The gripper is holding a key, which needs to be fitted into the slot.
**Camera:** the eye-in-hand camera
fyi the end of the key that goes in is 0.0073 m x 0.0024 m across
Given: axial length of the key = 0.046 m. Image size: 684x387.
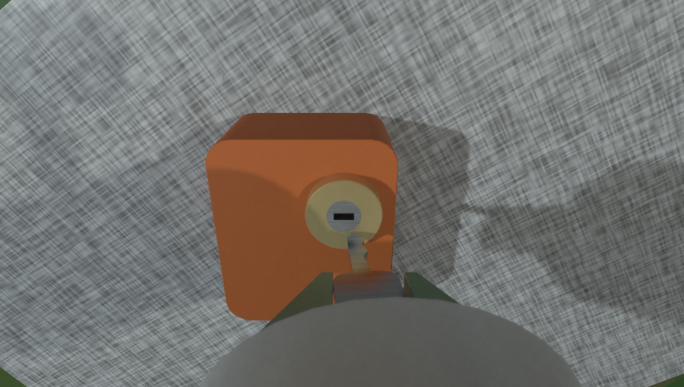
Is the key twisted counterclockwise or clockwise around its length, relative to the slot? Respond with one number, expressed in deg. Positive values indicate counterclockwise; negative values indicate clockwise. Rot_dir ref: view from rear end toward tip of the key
0.0

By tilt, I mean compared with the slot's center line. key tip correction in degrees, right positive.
4.9

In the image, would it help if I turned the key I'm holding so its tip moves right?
Yes

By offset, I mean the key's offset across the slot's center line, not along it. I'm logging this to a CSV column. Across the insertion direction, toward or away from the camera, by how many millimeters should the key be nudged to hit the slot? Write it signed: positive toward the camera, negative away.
7

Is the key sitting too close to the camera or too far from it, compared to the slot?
Too far
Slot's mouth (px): (343, 216)
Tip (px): (355, 235)
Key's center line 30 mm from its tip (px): (366, 284)
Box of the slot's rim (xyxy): [333, 213, 354, 219]
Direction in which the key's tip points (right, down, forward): [-0.09, -0.41, 0.91]
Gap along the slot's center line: 2 mm
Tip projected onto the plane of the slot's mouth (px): (355, 233)
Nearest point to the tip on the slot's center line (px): (343, 218)
